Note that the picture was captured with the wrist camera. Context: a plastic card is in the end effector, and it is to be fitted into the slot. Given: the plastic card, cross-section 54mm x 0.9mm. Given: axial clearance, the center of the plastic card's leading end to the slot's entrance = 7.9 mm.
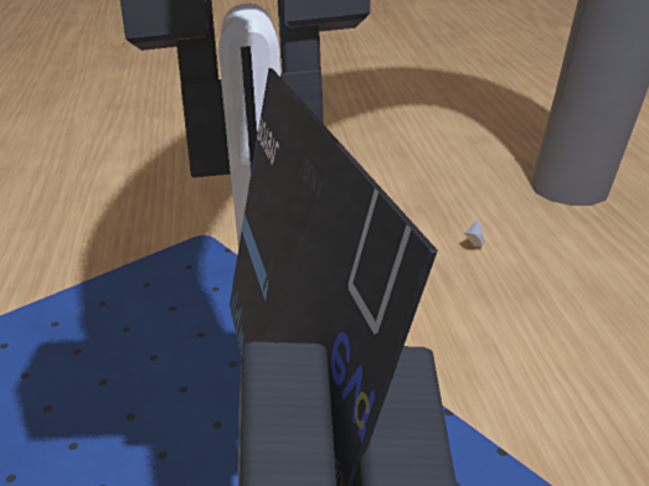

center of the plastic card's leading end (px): (248, 198)
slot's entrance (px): (255, 178)
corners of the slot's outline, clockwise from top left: (240, 47), (251, 46), (268, 284), (259, 285)
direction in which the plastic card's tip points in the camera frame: [-0.13, -0.57, 0.81]
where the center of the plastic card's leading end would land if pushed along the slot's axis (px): (247, 186)
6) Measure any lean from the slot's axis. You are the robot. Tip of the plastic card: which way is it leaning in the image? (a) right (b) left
b
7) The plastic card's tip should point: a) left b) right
b
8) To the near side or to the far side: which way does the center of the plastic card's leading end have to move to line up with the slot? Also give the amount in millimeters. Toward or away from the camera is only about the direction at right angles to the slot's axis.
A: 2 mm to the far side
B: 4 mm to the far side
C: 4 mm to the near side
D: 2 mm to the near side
D
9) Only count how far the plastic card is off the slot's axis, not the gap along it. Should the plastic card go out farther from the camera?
No
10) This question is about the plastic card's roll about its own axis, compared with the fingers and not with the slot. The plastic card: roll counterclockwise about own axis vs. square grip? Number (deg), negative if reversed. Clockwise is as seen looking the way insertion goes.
-7
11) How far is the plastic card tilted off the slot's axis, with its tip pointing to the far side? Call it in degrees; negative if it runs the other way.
-1
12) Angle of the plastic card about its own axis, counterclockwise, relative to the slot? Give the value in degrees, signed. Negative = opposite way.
-14
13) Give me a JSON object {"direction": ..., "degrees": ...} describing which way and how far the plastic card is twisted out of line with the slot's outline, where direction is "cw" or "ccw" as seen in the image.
{"direction": "cw", "degrees": 14}
